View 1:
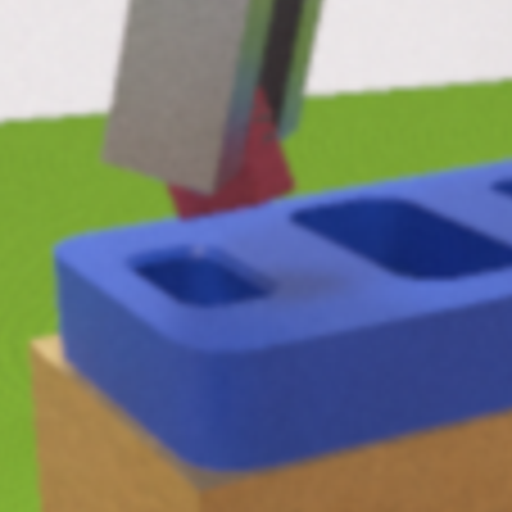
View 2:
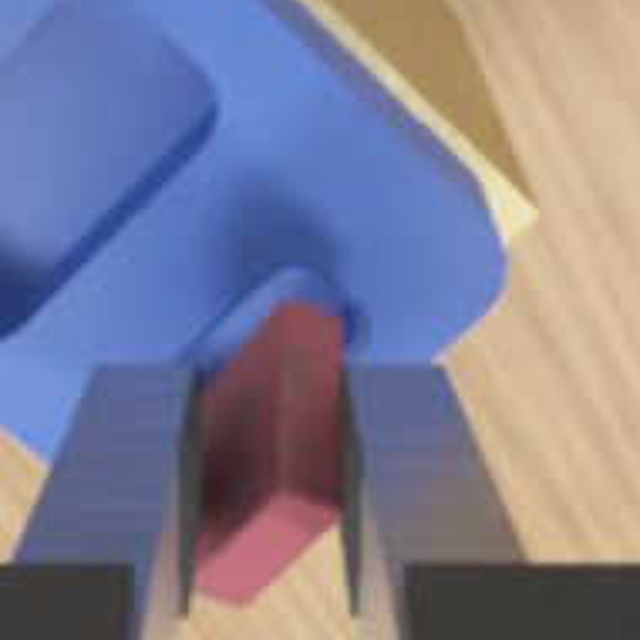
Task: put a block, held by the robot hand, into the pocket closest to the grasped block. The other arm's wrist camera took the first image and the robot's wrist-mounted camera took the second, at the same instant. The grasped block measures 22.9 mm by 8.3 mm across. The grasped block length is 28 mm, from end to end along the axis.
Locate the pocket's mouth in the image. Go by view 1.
[199, 274]
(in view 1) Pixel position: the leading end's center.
[237, 206]
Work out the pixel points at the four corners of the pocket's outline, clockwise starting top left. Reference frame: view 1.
[123, 258], [202, 244], [281, 290], [196, 307]
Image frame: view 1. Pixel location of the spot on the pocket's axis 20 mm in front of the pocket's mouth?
[193, 152]
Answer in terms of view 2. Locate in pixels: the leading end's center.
[267, 360]
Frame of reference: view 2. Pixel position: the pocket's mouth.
[256, 366]
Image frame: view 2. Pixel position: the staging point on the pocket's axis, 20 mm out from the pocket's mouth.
[255, 447]
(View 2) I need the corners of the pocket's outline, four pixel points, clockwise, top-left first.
[142, 401], [295, 259], [373, 329], [220, 464]
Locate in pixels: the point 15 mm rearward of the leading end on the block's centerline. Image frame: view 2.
[264, 458]
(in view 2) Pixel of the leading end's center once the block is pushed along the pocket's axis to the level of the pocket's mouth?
[267, 315]
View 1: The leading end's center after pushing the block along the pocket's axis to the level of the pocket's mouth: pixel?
[240, 280]
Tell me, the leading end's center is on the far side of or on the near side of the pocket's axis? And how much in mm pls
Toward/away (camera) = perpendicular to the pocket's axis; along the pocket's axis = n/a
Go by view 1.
4.1 mm to the near side
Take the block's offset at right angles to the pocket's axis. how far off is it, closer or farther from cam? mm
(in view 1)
closer, 4.1 mm
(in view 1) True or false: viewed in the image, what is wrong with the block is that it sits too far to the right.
True
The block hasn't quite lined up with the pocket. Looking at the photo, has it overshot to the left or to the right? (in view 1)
It has overshot to the right.
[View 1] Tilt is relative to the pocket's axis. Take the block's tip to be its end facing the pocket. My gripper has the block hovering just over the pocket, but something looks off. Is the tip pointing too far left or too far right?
Too far right.
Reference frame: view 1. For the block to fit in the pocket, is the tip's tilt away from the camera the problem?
No
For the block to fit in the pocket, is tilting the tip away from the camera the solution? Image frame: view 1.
Yes
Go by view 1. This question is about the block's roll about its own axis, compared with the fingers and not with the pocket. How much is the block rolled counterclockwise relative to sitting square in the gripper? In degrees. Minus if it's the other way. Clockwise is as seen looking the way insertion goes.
-30
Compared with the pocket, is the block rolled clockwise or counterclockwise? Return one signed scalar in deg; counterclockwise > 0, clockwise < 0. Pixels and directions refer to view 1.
14
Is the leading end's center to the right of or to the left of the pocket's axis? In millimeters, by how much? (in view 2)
1.4 mm right
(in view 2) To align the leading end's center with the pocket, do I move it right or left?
left
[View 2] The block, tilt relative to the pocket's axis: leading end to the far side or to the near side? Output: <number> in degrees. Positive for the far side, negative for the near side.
-20
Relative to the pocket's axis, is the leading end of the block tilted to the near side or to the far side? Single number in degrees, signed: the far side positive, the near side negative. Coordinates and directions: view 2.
-20
